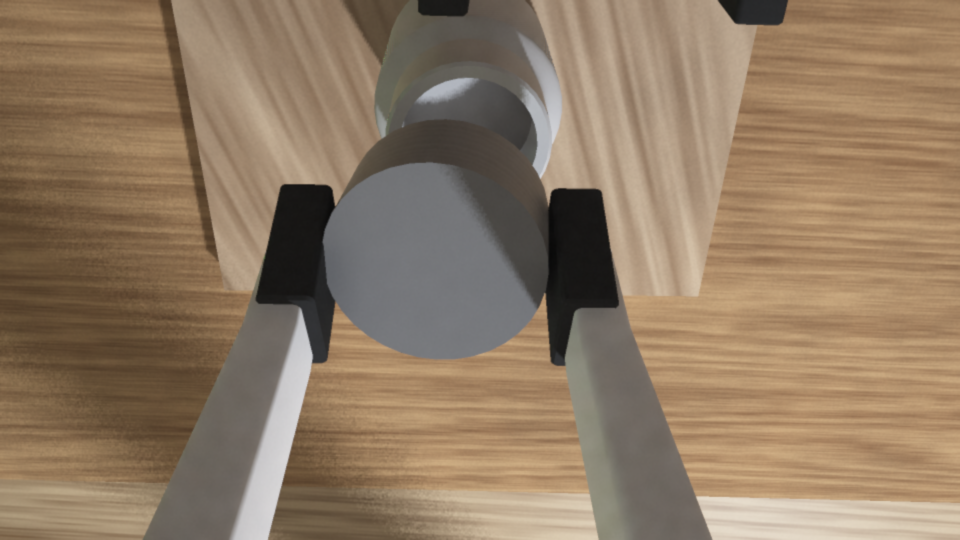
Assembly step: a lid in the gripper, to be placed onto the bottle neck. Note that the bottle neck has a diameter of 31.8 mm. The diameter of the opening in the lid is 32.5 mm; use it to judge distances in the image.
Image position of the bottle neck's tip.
(468, 144)

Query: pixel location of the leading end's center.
(447, 215)

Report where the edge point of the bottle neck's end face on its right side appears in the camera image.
(548, 146)

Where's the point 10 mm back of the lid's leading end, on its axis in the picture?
(440, 242)

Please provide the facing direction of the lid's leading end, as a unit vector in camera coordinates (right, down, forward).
[0.08, -0.51, 0.86]

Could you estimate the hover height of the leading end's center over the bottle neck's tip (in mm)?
17.7

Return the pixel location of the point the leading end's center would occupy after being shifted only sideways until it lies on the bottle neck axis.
(469, 186)

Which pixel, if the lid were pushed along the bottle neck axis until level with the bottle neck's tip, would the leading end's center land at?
(449, 171)

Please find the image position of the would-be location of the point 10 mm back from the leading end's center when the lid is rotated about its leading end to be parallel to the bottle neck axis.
(446, 244)

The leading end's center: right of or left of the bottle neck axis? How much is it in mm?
3.6 mm left

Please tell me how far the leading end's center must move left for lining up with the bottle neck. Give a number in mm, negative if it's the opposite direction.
-3.6

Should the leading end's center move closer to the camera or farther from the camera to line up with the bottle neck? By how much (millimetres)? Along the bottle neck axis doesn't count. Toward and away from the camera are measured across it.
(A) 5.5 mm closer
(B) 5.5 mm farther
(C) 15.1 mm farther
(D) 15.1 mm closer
A

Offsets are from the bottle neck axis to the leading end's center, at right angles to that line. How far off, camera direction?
5.5 mm too far from the camera.

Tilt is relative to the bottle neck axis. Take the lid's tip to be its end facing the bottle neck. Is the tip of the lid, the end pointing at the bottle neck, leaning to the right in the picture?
Yes

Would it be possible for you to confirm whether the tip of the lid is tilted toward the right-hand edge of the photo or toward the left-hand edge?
It is tilted toward the right-hand edge.

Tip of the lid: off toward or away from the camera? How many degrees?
Away, 2°
